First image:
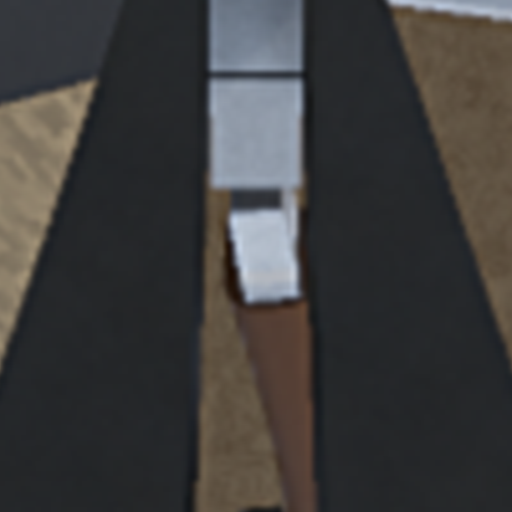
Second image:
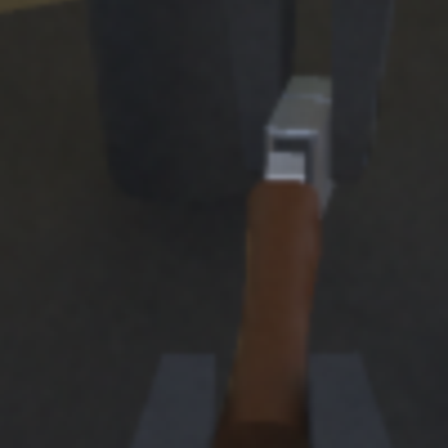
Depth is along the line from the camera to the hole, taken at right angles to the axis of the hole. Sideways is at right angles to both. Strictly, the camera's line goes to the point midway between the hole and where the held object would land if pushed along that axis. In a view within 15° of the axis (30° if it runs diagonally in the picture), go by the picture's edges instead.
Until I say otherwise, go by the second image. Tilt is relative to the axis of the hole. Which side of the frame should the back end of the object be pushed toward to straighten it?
Left
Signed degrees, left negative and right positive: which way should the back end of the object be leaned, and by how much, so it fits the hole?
-7°
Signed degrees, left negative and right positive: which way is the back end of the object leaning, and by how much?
+7°
